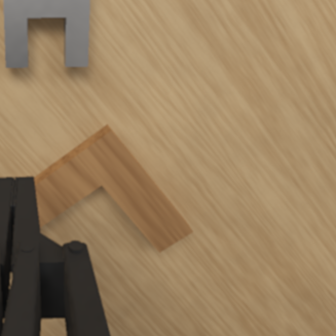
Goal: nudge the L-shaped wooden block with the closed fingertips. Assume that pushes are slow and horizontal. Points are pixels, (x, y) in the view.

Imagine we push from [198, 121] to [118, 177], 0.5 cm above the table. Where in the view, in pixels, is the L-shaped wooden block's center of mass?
[101, 191]

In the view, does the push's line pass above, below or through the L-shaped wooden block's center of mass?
Through it

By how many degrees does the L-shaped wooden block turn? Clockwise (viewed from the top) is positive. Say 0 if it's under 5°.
0
